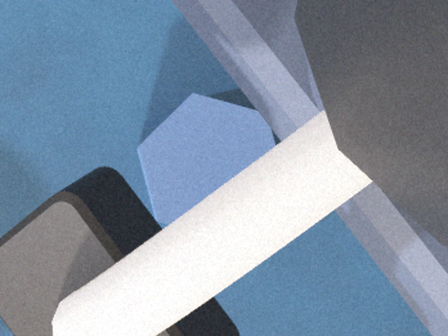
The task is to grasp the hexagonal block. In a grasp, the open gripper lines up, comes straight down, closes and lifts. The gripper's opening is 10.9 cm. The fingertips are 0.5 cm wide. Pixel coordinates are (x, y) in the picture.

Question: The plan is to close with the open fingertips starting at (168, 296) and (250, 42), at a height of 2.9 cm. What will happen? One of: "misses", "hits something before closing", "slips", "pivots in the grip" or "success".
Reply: misses
